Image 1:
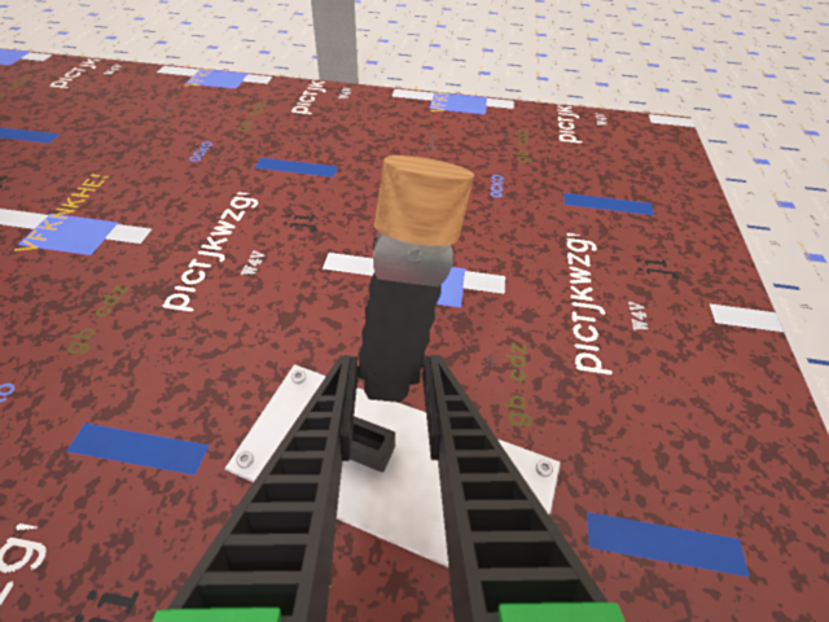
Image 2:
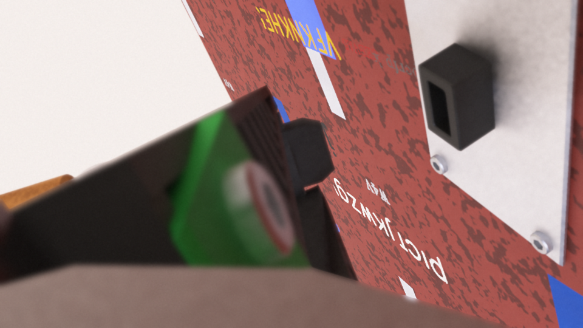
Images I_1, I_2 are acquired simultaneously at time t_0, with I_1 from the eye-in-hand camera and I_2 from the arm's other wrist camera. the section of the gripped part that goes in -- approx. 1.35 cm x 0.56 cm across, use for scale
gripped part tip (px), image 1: [384, 396]
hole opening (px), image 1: [364, 435]
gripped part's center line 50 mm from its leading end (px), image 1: [413, 249]
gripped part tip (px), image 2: [327, 145]
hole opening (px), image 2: [438, 109]
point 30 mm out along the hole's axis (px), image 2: [329, 179]
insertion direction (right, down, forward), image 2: [0.83, -0.52, 0.20]
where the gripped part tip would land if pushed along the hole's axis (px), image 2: [428, 81]
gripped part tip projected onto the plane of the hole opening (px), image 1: [384, 437]
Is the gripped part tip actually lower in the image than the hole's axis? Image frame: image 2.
no
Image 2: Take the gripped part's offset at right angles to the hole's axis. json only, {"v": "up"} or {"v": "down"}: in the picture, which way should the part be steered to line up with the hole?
{"v": "down"}
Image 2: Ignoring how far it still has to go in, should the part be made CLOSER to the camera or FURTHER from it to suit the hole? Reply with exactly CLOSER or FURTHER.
FURTHER
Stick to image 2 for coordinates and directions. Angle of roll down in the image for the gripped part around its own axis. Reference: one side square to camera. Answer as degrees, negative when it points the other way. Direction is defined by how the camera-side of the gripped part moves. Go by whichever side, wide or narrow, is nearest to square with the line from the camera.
18
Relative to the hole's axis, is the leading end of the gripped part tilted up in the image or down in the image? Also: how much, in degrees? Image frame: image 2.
down, 15°
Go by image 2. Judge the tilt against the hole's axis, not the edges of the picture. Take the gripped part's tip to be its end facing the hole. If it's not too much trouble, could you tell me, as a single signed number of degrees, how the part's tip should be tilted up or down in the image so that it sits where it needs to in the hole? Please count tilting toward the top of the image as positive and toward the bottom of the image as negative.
+15°
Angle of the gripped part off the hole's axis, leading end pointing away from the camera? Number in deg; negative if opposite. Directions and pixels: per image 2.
-14
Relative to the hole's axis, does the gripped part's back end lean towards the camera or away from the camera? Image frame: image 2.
away
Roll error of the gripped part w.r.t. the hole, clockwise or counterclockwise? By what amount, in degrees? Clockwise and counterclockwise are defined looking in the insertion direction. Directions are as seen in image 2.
counterclockwise, 23°
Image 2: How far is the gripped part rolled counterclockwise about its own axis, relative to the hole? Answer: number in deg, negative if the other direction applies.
23
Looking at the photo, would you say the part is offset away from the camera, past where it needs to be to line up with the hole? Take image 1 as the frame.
No
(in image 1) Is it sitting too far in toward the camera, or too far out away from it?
Too far in toward the camera
